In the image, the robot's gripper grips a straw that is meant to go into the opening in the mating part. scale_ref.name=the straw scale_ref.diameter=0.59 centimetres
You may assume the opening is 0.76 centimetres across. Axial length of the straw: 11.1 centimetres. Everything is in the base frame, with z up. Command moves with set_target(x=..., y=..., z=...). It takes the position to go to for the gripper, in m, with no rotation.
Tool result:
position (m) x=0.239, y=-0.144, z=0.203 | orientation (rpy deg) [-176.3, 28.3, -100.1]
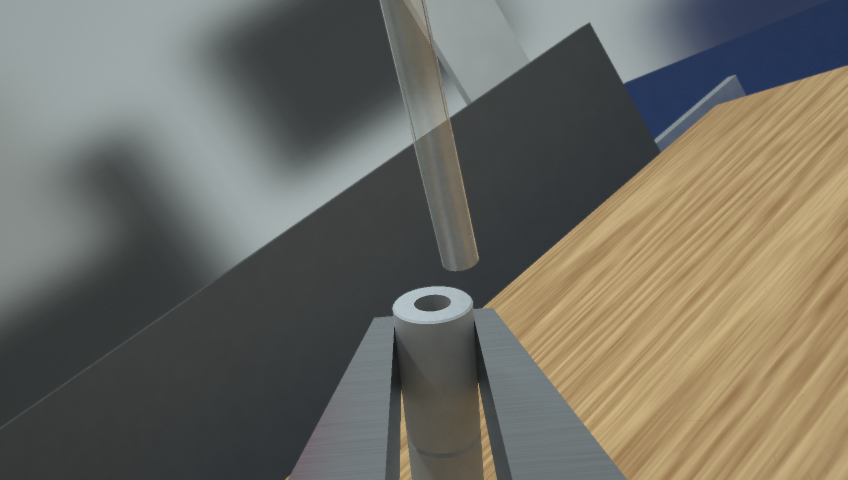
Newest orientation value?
[-176.3, 28.3, -100.1]
